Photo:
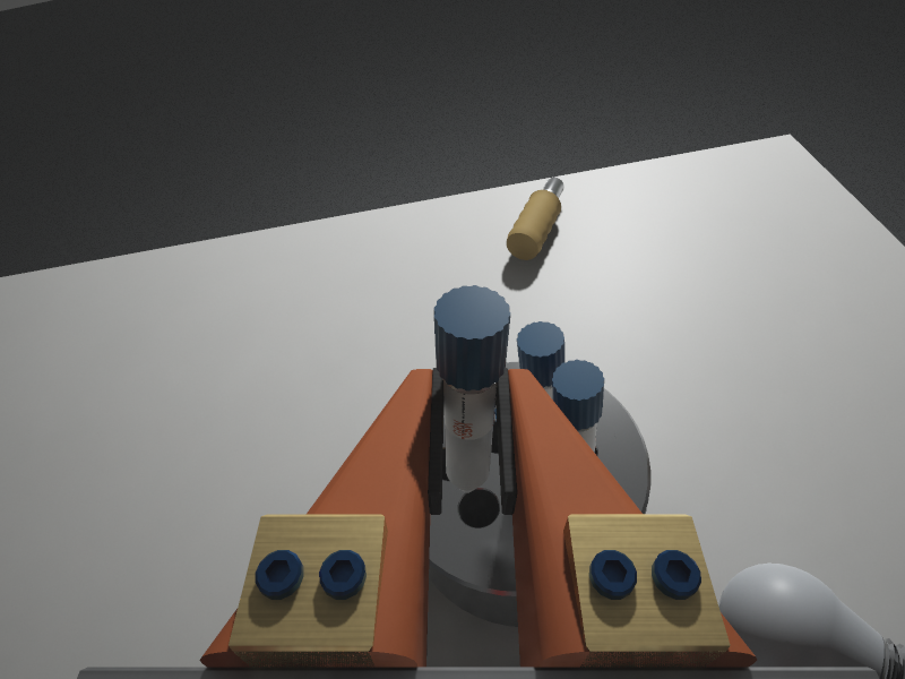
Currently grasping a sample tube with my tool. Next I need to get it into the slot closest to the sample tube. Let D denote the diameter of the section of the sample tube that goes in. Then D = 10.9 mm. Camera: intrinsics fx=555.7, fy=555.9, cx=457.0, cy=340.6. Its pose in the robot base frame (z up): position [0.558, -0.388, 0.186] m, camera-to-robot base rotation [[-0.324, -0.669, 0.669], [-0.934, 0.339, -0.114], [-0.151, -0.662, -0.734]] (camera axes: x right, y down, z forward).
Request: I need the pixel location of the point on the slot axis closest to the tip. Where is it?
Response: (468, 470)
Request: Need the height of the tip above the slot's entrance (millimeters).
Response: 22.6 mm
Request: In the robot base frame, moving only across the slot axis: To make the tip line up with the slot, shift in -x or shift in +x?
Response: +x
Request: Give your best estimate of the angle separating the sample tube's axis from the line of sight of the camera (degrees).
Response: 28 degrees
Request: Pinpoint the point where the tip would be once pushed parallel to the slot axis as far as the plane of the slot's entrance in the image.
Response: (477, 524)
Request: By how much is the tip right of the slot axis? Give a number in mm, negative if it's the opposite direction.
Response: -1.6
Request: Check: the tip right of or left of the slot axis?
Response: Left
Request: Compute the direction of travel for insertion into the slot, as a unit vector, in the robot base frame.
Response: [0.00, 0.00, -1.00]
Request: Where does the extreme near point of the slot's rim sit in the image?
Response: (484, 526)
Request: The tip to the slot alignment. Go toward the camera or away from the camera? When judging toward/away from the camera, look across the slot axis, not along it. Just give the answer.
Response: Away
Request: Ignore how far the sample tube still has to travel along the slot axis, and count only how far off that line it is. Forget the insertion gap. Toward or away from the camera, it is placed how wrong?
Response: Too much toward the camera
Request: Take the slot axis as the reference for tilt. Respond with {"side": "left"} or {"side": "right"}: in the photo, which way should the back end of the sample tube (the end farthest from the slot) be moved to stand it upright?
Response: {"side": "left"}
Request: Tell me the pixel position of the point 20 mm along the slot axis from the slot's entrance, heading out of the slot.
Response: (469, 475)
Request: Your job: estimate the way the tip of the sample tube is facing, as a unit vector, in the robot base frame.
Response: [0.04, 0.14, -0.99]
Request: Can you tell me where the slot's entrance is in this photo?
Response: (478, 507)
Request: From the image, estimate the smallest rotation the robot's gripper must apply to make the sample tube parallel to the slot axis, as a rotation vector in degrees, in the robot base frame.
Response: [-8, 3, 0]
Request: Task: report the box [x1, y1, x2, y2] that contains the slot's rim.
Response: [458, 488, 498, 527]
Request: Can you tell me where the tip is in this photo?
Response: (467, 488)
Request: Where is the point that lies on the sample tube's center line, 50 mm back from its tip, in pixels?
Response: (470, 366)
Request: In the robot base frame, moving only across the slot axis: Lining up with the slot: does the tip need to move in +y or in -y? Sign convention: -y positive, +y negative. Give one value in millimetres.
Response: 2.0
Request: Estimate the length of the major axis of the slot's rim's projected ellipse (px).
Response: 41 px
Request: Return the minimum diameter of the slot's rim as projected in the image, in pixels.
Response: 38 px
